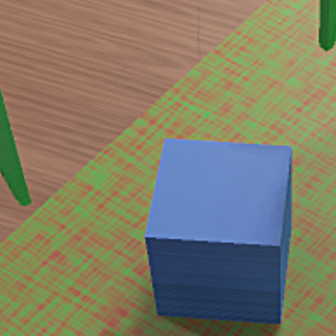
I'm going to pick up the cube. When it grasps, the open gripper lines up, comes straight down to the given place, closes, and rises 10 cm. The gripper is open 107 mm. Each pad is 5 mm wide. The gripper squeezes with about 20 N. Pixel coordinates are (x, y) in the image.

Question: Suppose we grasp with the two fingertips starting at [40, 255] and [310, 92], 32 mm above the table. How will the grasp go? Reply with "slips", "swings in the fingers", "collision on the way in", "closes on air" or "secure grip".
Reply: slips
